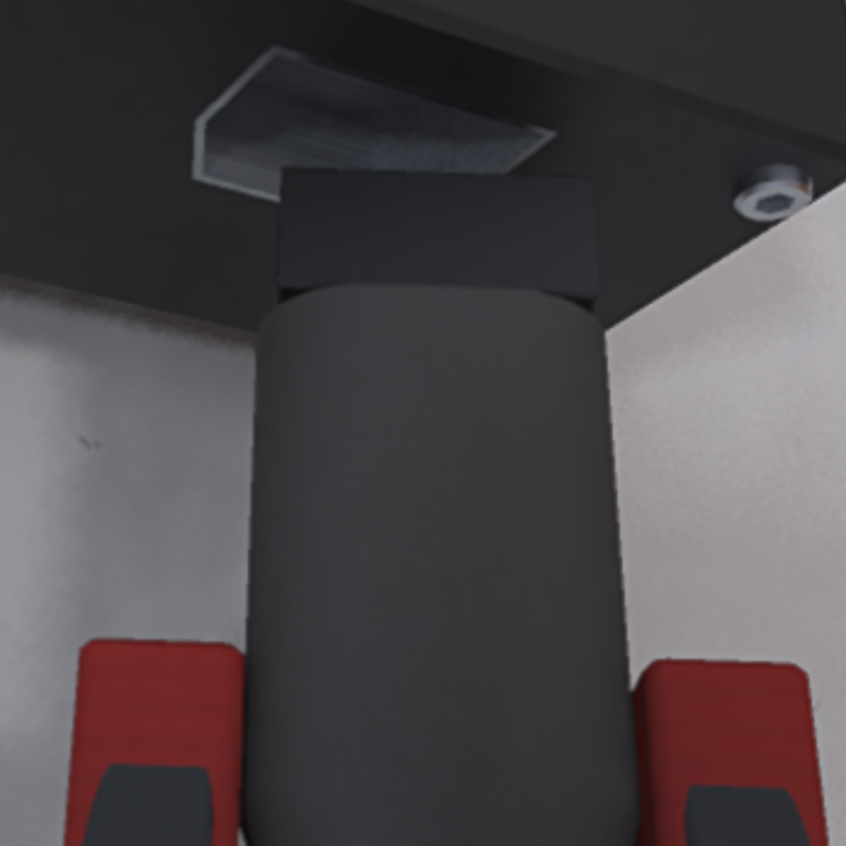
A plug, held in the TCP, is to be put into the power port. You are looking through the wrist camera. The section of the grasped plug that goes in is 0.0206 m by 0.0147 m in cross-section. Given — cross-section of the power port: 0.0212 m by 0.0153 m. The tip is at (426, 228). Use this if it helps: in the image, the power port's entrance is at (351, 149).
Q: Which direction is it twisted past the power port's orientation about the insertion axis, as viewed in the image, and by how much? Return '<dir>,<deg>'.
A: counterclockwise,30
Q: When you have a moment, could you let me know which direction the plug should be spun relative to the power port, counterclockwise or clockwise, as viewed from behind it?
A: Clockwise
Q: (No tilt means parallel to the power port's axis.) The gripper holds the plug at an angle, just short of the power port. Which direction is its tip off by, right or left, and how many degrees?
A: Right, 3 degrees
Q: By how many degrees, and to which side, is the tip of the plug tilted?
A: 3° to the right
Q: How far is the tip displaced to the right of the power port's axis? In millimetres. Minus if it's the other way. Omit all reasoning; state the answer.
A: 5
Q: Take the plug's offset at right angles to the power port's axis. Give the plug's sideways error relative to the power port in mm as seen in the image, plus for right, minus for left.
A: +5 mm
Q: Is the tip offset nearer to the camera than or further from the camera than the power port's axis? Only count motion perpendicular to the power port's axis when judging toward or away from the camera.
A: Further
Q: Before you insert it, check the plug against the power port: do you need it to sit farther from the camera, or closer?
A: Closer
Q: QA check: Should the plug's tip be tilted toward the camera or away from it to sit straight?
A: The tip should be tilted 3° toward the camera.
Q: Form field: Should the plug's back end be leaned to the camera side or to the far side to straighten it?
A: The back end should be leaned 3° to the far side.
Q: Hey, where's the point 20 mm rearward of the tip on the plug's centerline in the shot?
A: (430, 493)
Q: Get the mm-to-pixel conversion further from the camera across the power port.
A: 7.6
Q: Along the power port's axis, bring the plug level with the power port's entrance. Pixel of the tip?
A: (422, 186)
